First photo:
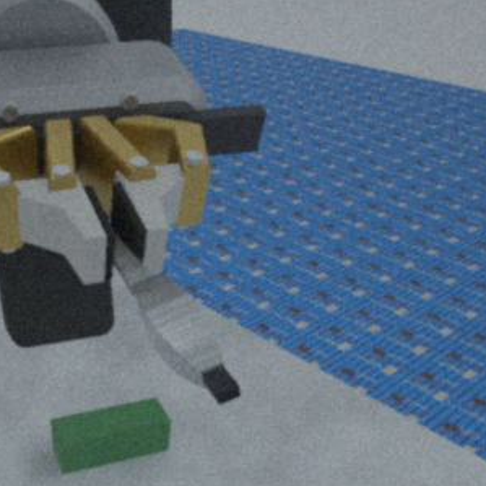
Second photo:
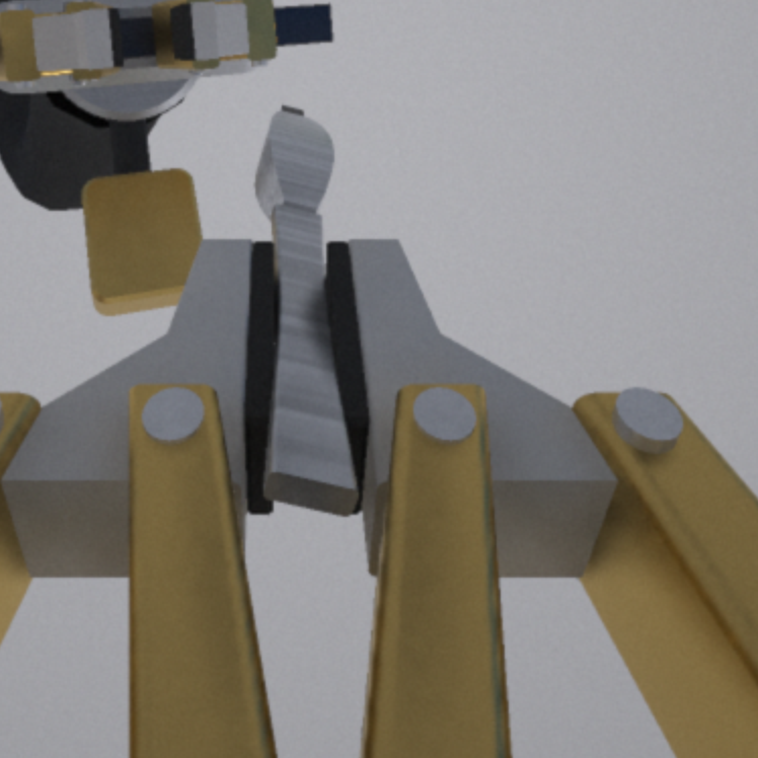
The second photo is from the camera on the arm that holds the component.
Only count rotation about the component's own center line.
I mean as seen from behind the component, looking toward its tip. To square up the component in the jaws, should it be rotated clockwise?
no
